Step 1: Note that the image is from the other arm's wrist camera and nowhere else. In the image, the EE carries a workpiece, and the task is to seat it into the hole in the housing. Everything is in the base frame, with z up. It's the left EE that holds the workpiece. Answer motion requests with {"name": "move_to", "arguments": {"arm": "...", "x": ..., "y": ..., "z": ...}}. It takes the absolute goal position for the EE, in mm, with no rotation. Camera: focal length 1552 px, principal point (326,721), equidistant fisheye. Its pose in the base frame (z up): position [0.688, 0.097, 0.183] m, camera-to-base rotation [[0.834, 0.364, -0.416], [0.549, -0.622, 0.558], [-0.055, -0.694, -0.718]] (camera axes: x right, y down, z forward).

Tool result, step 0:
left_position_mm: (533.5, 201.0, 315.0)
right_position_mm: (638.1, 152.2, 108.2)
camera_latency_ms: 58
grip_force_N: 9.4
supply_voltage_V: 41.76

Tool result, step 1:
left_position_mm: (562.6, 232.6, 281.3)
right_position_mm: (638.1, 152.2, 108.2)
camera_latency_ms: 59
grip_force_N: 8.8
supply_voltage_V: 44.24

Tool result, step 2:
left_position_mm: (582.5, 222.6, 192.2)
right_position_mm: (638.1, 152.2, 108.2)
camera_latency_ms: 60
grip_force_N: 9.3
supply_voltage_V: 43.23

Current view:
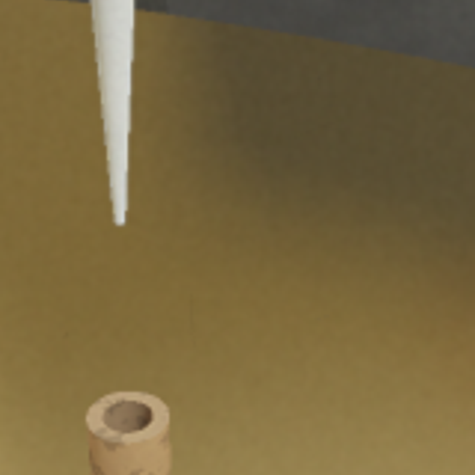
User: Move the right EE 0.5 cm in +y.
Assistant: {"name": "move_to", "arguments": {"arm": "right", "x": 638.1, "y": 157.2, "z": 108.2}}
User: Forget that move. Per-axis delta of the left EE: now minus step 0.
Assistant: (49.0, 21.6, -122.8)
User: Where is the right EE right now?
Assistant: (638.1, 152.2, 108.2)
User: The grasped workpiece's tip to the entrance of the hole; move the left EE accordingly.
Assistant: {"name": "move_to", "arguments": {"arm": "left", "x": 578.3, "y": 222.9, "z": 161.2}}
